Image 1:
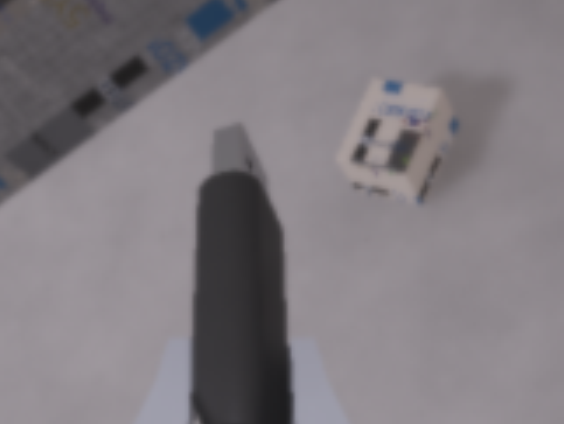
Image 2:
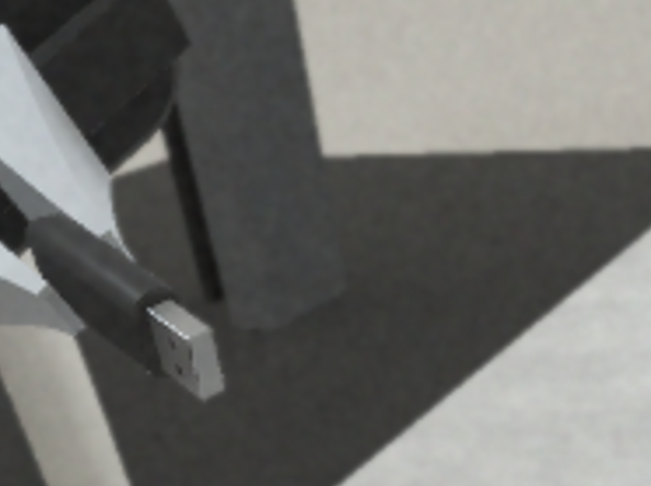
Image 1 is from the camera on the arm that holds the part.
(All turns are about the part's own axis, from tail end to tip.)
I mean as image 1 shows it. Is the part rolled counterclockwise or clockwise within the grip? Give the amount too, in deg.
20° counterclockwise

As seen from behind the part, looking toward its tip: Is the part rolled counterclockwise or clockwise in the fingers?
counterclockwise
